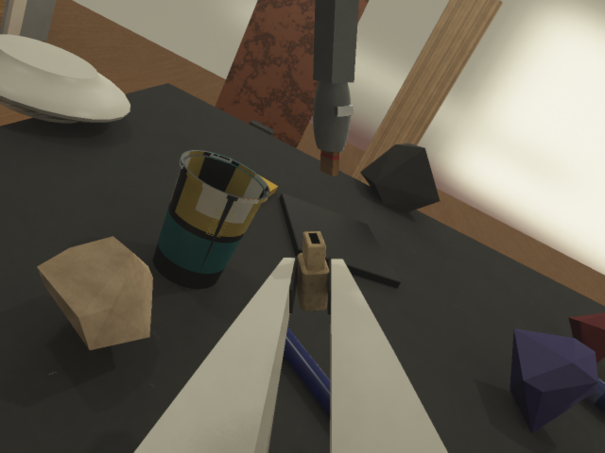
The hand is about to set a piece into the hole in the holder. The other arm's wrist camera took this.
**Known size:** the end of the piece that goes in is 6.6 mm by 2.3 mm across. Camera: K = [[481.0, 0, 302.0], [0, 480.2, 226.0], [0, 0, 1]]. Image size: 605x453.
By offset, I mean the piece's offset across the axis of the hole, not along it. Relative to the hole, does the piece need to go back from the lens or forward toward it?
Forward toward the lens, 5.3 mm.

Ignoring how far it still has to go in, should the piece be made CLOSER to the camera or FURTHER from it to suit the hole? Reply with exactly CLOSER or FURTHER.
CLOSER

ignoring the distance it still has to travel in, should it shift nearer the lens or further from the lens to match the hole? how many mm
nearer the lens, 5.3 mm

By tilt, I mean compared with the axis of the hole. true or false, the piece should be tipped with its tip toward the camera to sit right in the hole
false

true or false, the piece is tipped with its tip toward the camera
true

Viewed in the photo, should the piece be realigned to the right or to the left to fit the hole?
Left
